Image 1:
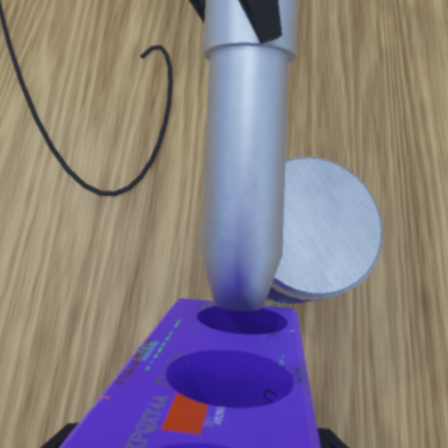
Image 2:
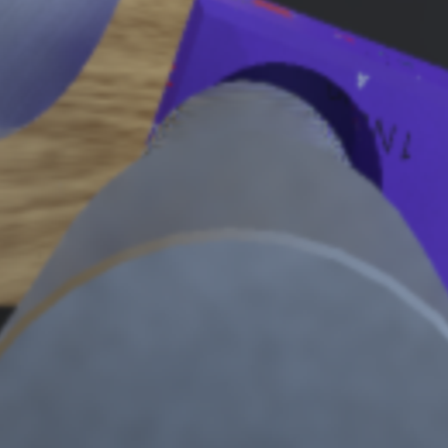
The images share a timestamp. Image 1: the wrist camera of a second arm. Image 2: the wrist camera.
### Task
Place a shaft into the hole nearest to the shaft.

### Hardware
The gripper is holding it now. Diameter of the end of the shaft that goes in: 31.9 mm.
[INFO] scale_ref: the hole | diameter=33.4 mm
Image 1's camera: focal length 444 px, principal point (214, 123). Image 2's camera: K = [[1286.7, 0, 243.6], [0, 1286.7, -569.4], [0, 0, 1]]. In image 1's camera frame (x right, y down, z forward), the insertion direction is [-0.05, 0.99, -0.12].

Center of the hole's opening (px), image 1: (241, 318)
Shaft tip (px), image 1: (238, 303)
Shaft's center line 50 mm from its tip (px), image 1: (244, 171)
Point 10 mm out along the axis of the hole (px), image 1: (243, 290)
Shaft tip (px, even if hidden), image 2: (244, 184)
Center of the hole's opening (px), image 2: (277, 179)
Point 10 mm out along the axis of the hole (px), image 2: (278, 190)
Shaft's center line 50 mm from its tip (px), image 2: (242, 256)
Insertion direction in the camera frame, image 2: [0.01, 0.37, 0.93]
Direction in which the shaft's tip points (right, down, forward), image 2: [0.01, 0.37, 0.93]
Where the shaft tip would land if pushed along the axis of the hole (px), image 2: (244, 179)
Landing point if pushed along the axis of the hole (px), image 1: (238, 313)
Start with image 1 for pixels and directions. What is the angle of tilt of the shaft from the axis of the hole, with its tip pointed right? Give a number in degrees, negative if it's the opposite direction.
0
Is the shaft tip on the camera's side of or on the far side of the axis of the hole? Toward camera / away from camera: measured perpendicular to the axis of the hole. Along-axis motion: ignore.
Far side
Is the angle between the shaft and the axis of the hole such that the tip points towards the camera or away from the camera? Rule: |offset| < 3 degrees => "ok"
ok
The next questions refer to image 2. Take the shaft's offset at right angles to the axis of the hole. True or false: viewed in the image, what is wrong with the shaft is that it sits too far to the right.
False
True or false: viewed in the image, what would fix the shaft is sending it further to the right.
True
